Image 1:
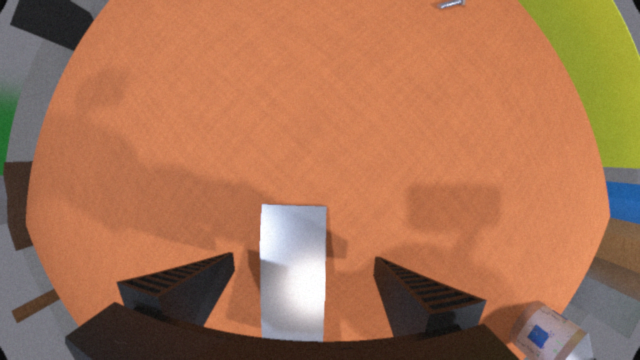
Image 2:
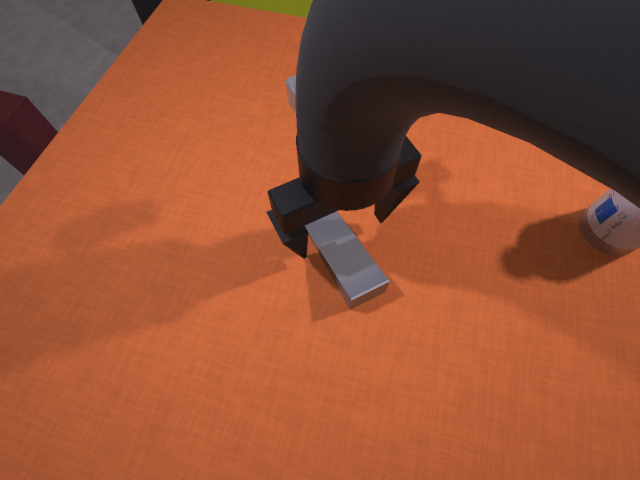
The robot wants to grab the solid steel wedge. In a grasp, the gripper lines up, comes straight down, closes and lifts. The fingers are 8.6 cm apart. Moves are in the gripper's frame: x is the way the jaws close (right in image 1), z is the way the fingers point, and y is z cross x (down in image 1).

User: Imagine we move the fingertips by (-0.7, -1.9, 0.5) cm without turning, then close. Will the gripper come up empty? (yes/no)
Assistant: yes

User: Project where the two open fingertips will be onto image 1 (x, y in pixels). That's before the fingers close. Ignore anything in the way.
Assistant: (225, 230) and (363, 235)

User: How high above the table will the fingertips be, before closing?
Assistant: 1.1 cm
